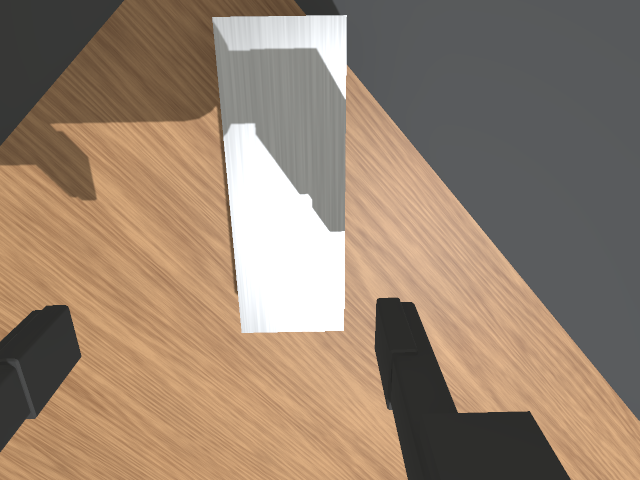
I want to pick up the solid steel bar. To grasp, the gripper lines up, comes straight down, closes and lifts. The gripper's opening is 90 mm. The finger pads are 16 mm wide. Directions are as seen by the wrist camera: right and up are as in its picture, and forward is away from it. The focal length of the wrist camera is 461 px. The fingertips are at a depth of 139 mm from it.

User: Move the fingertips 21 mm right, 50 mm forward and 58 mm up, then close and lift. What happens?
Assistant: It's held firmly, and lifts cleanly.

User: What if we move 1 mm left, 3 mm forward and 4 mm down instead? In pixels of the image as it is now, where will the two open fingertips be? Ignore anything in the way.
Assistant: (79, 341) and (371, 334)

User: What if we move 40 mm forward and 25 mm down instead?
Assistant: (130, 374) and (362, 368)
